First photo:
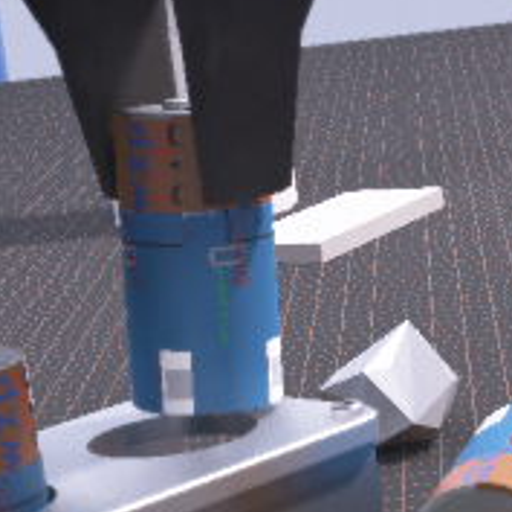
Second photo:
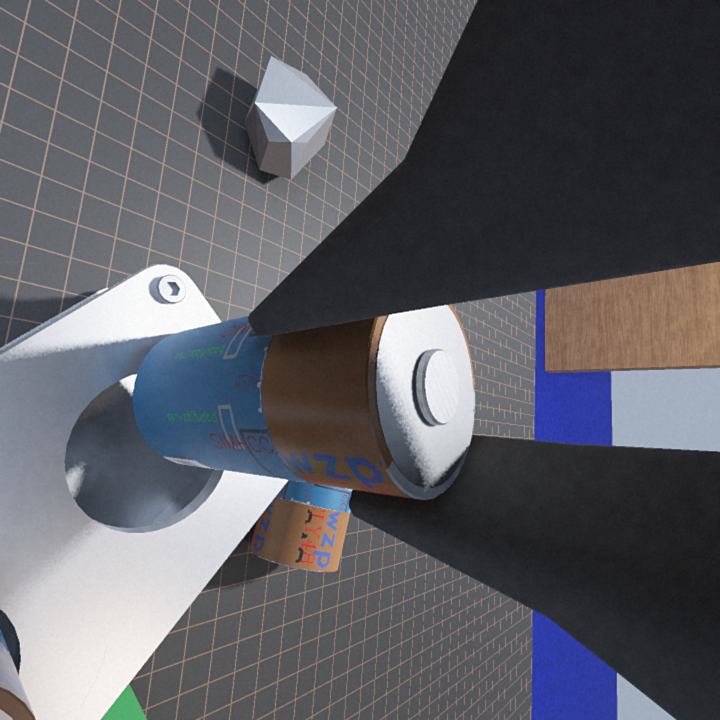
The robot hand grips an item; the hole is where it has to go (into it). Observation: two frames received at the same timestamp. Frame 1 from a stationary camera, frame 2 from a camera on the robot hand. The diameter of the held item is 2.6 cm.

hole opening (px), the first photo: (172, 434)
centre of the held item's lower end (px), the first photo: (207, 400)
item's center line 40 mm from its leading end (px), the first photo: (193, 167)
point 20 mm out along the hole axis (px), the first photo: (155, 317)
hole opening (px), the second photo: (158, 450)
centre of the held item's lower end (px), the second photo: (201, 396)
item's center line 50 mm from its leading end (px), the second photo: (433, 386)
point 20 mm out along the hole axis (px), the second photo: (212, 462)
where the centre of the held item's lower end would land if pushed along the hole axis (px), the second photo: (195, 396)
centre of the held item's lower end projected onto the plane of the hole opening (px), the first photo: (209, 415)

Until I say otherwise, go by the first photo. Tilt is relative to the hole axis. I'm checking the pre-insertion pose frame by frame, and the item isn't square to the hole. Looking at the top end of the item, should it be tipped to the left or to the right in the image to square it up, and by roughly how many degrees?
To the left, about 5°

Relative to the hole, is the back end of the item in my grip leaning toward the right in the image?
Yes

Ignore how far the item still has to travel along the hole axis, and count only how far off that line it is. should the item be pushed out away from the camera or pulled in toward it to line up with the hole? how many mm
pulled in toward the camera, 9.8 mm

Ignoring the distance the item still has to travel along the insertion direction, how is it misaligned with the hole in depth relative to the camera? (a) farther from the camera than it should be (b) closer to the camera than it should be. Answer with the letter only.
a

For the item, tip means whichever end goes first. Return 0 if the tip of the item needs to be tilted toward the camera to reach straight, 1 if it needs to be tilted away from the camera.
1

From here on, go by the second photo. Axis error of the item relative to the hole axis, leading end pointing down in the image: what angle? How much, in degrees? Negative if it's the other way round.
2
